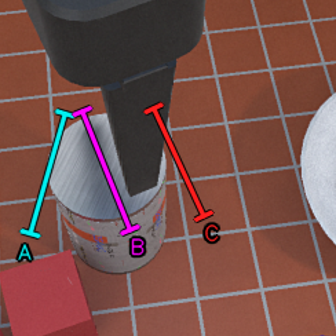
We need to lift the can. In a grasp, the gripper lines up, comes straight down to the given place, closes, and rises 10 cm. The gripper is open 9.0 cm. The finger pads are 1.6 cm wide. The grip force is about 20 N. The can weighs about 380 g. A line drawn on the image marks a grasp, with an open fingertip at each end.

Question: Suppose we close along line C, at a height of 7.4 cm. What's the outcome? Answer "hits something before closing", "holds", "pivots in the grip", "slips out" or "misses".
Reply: misses
